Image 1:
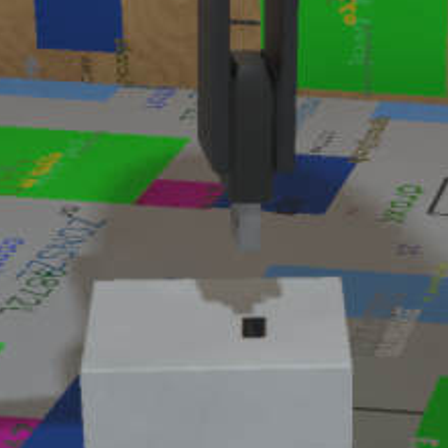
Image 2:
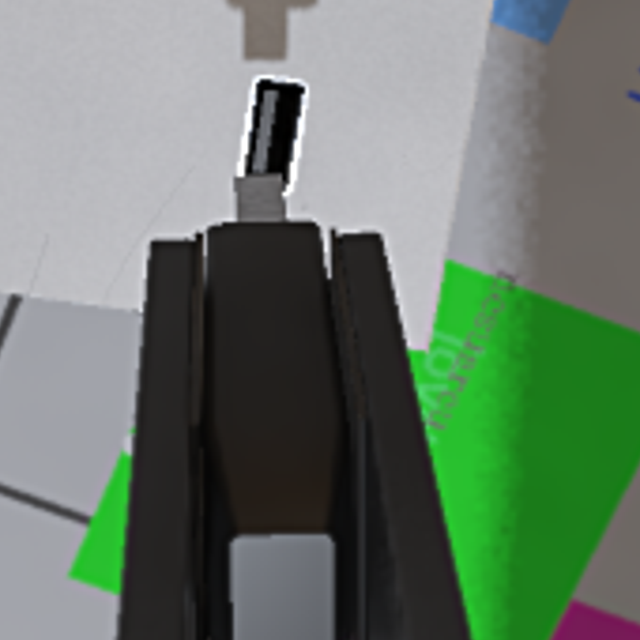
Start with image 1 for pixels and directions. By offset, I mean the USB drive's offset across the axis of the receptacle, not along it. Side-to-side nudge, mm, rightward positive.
1.4 mm

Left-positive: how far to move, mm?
-1.4 mm

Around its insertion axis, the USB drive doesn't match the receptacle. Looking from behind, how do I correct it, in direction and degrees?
Clockwise by 9°

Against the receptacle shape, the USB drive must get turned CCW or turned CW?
CW

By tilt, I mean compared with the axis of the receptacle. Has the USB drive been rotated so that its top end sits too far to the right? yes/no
yes
